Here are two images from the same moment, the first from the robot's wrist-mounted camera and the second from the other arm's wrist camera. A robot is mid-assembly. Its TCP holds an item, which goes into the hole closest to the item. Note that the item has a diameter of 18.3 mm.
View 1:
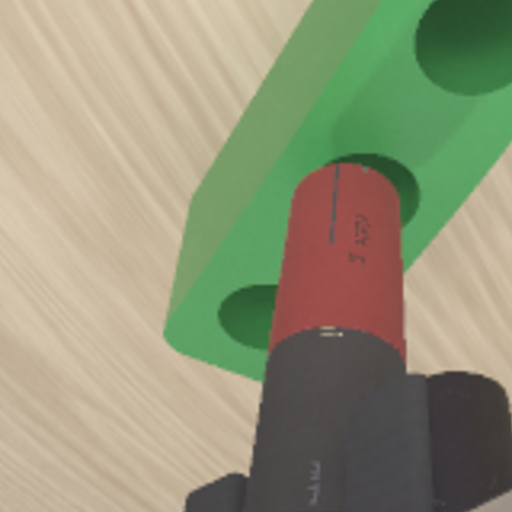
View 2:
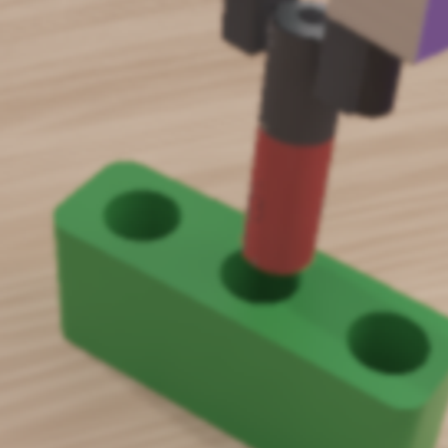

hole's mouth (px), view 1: (362, 199)
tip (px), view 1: (345, 205)
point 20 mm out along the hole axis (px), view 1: (368, 277)
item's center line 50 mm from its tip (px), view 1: (331, 448)
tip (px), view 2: (278, 250)
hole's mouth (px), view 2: (260, 275)
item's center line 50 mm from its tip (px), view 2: (304, 77)
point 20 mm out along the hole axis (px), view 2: (266, 215)
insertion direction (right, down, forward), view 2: [0.04, 0.61, 0.79]
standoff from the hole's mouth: 0.62 cm
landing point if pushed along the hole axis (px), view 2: (276, 267)
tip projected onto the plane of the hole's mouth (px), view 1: (344, 184)
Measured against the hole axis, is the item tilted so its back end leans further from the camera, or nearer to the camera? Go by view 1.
nearer
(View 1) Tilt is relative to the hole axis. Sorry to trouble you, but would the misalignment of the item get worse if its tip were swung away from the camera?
Yes
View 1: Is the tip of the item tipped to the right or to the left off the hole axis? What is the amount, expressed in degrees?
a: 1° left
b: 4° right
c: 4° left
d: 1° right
b
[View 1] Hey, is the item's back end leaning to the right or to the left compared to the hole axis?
left
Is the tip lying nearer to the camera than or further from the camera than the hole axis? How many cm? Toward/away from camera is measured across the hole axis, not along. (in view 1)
nearer, 0.39 cm
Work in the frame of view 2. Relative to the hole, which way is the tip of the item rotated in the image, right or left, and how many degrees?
Left, 2 degrees
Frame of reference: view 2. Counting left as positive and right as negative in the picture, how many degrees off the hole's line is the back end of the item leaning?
-2°
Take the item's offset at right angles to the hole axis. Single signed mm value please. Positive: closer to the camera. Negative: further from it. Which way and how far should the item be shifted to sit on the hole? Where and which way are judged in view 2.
3.3
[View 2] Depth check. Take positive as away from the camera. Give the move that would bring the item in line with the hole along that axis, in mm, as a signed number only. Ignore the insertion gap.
-3.3
